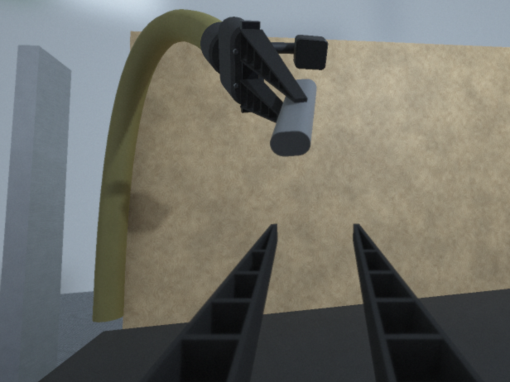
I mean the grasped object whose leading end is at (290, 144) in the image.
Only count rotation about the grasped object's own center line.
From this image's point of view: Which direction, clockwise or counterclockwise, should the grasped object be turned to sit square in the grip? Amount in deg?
clockwise, 12°
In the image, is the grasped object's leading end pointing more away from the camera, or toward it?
toward
